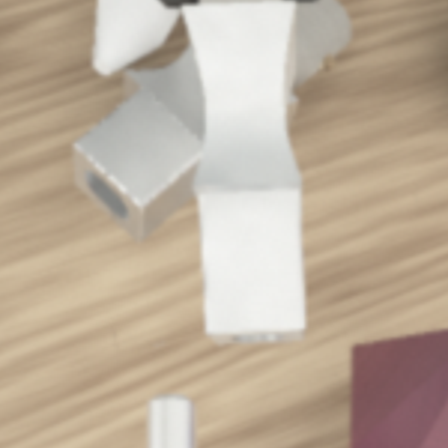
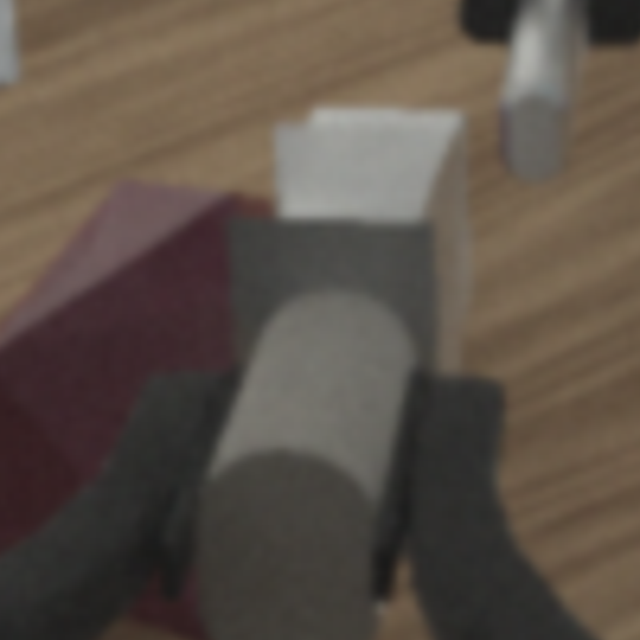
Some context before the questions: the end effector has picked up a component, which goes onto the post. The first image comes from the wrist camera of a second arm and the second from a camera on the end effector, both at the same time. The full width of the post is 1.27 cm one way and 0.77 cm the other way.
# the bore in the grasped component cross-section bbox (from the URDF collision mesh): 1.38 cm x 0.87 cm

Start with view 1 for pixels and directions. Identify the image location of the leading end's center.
(258,337)

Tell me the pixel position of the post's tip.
(172,399)

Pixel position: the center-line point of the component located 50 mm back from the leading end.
(242,19)

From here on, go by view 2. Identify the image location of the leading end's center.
(391,207)

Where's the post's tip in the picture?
(535,138)

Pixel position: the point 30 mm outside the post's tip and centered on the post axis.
(511,285)

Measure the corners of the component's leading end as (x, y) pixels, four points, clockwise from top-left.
(309,108), (467,110), (470,303), (318,301)

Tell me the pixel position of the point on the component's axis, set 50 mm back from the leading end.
(332,413)

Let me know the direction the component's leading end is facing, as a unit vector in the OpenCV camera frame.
[0.01, -0.38, 0.92]

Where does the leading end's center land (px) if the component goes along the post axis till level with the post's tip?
(404,157)

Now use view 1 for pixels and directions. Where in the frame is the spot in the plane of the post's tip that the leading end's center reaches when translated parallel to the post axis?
(258,403)

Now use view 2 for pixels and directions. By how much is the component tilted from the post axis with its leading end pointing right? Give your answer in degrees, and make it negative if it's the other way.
0

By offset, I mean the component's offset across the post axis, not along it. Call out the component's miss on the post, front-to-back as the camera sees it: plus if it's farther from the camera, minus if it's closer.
+6 mm

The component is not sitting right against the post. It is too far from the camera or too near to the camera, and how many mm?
Too far from the camera, by 6 mm.

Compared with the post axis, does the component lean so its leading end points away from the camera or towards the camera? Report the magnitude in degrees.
Away, 10°
